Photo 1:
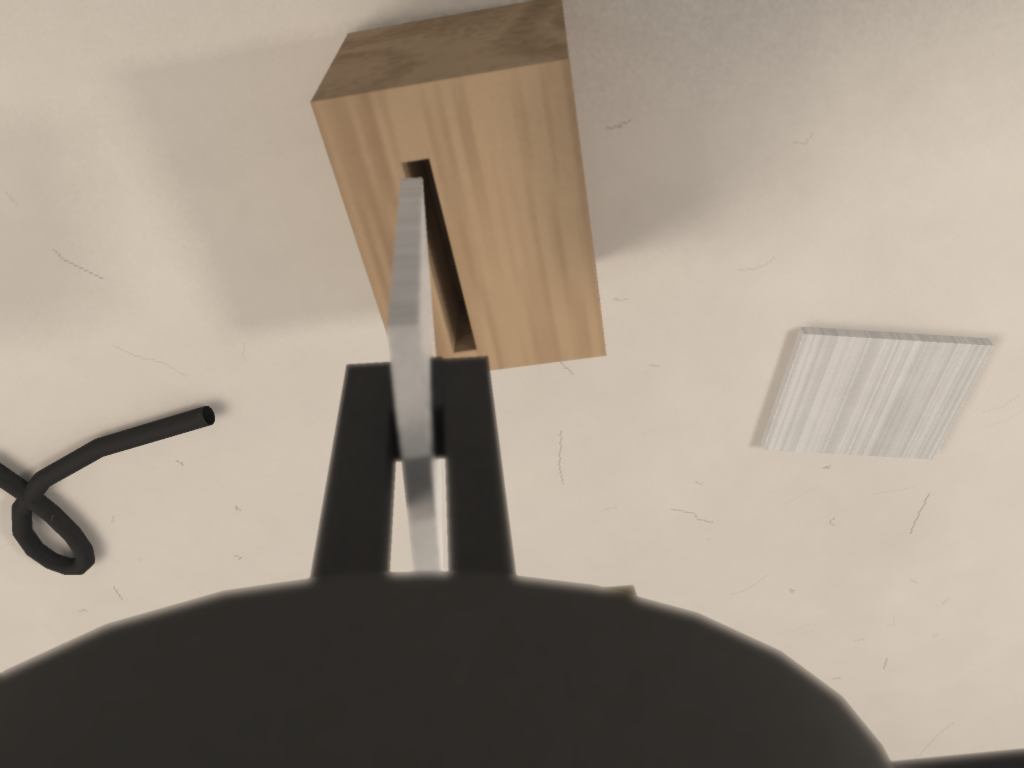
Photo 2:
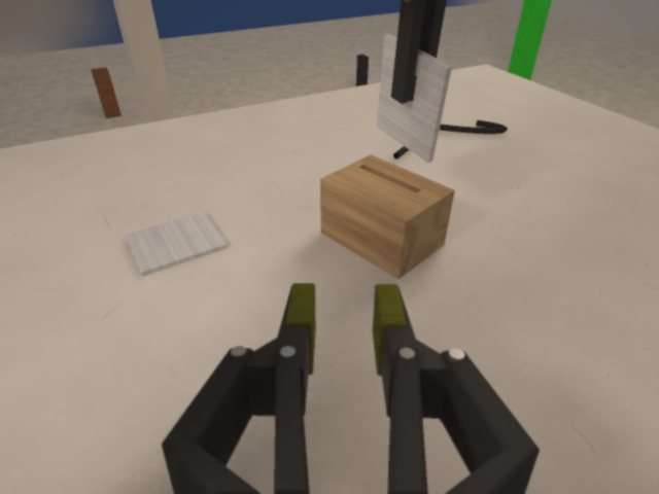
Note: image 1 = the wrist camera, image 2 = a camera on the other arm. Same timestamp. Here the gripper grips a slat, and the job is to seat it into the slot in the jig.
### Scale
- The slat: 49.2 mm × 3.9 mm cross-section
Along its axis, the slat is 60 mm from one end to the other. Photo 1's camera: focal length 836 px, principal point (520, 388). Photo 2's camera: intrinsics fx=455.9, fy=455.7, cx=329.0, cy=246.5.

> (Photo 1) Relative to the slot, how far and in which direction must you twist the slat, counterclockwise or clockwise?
Twist it 9.0° counterclockwise.
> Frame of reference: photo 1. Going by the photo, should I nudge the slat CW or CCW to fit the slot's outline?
Nudge it 9.0° CCW.
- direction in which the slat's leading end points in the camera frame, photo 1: [-0.09, -0.51, 0.85]
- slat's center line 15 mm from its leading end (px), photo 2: (406, 122)
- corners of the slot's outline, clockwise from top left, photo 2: (358, 166), (364, 164), (421, 189), (416, 192)
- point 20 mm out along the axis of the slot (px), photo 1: (434, 312)
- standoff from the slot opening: 28.9 mm
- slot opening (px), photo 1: (442, 264)
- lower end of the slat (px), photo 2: (403, 143)
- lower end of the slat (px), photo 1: (421, 300)
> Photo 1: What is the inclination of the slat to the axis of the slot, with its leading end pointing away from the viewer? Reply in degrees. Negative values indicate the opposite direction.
9.3
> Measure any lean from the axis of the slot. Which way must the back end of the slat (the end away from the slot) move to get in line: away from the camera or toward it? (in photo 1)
Away from the camera
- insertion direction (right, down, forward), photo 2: [0.00, 0.79, 0.61]
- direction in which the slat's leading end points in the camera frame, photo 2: [0.00, 0.67, 0.74]
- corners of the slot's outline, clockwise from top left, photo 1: (402, 163), (429, 158), (476, 350), (453, 353)
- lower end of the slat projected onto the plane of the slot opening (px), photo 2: (399, 182)
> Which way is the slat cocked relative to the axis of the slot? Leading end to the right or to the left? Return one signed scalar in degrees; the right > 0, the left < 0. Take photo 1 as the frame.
-4.0
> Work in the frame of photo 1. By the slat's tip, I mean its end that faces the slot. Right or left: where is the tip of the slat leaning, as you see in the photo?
left
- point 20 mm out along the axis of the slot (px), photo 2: (391, 151)
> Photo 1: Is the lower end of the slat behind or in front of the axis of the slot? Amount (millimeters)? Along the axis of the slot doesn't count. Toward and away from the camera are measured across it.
8.6 mm in front
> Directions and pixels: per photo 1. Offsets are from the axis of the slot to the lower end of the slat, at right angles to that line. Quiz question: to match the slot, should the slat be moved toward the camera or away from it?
Away from it
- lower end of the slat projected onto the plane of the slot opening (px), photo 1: (434, 229)
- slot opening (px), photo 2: (389, 177)
